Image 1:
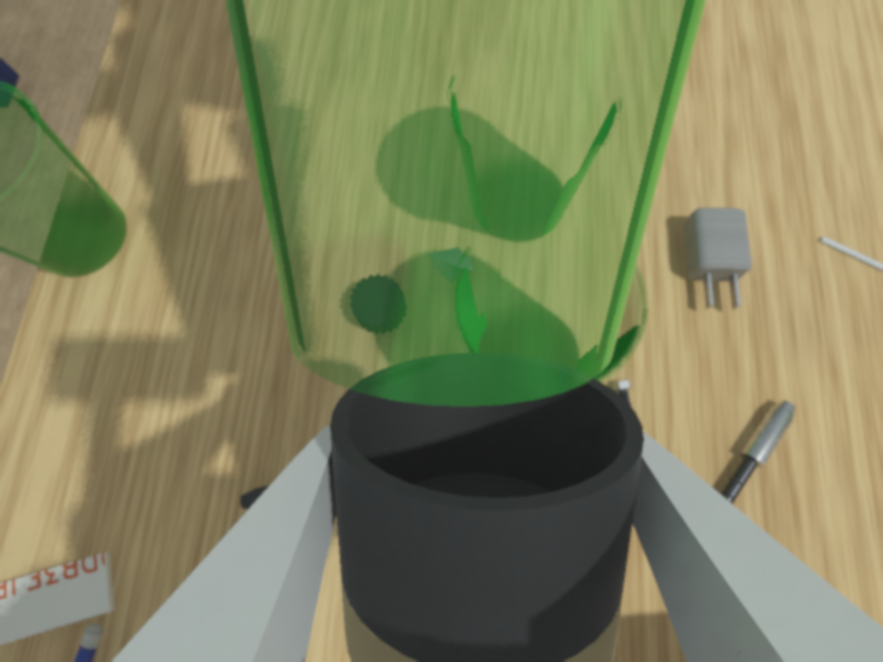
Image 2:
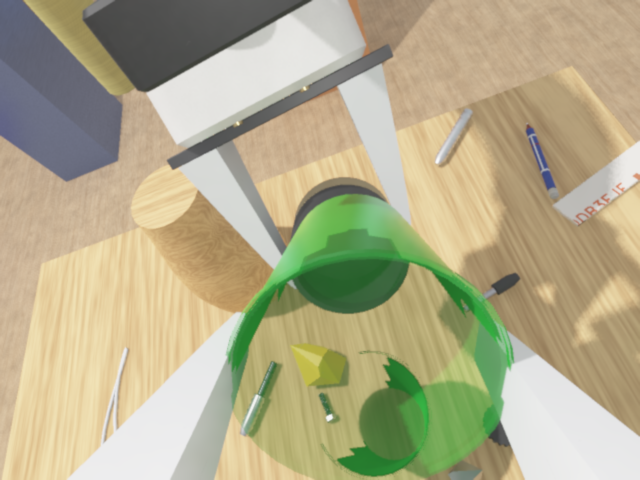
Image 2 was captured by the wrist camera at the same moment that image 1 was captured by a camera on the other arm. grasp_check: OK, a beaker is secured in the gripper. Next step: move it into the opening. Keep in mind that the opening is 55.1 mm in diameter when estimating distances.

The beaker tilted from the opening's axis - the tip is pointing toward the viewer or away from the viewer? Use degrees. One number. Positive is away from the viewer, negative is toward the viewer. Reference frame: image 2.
1
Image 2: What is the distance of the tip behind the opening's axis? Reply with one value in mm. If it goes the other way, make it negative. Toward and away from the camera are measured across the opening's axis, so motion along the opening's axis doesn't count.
-15.1
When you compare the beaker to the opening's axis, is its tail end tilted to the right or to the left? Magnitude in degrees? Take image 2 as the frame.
2° left
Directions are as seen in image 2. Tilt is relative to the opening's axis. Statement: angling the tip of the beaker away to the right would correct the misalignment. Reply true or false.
false
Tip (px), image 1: (451, 329)
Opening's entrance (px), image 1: (484, 412)
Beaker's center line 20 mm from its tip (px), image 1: (455, 208)
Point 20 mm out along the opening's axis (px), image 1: (486, 318)
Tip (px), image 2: (353, 251)
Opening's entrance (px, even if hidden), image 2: (348, 261)
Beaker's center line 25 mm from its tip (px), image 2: (356, 277)
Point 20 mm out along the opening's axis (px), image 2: (351, 279)
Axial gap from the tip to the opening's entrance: 23.1 mm
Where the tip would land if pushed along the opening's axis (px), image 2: (350, 232)
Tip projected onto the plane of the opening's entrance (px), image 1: (450, 449)
